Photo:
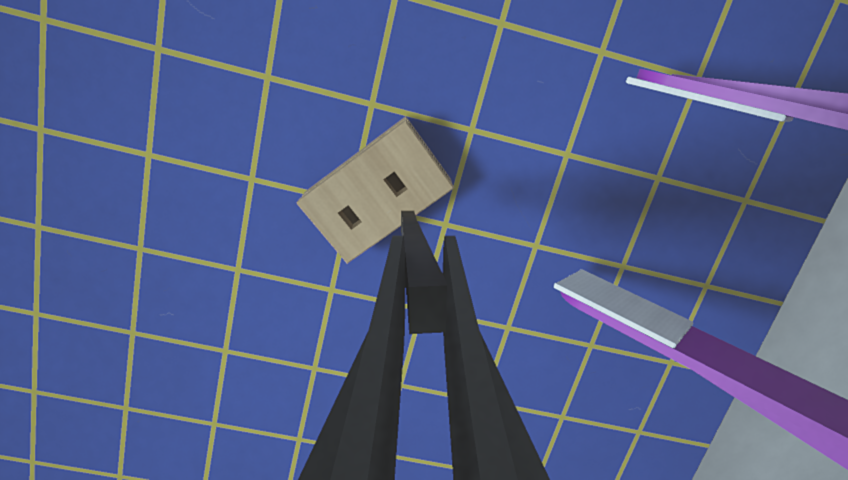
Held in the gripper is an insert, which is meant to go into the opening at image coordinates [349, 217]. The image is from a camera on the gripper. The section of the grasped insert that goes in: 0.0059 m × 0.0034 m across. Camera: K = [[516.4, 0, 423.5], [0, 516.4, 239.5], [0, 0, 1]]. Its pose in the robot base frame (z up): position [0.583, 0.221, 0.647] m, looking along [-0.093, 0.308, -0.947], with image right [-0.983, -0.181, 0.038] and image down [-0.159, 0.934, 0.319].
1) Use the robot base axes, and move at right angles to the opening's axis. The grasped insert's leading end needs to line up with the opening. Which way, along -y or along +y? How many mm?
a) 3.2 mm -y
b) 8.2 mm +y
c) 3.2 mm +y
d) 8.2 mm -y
b
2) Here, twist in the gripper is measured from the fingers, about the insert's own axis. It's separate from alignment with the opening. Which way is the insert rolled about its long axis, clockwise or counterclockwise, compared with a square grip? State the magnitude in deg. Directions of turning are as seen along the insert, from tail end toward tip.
0°
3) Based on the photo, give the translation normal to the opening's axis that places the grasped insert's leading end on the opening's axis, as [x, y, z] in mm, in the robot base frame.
[16.1, 8.2, 0.0]
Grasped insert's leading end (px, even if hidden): (407, 219)
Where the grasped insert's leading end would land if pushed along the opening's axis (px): (406, 200)
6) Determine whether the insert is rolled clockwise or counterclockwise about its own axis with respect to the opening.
Clockwise
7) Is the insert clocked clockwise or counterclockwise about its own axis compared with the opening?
Clockwise
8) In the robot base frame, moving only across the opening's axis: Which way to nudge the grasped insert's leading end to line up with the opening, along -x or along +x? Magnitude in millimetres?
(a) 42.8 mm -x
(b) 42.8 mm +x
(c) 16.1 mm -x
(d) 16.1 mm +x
d
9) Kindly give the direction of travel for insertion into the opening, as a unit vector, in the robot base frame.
[0.00, 0.00, -1.00]
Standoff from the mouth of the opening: 20.4 mm
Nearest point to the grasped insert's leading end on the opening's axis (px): (342, 238)
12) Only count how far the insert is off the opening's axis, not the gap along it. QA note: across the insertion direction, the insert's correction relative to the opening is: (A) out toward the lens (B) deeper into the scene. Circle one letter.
B
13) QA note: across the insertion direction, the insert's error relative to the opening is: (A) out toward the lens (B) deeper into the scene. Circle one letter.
A
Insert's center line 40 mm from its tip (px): (422, 286)
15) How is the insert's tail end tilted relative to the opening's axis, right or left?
Right
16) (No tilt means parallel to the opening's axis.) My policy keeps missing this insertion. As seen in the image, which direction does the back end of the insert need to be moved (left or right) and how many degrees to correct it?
Left, 4 degrees
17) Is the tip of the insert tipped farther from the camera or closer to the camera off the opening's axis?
Closer
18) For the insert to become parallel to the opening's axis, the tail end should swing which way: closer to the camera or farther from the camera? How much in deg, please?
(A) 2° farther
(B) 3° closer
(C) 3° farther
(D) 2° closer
D
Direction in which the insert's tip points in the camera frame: [-0.10, -0.36, 0.93]
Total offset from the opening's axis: 18.1 mm
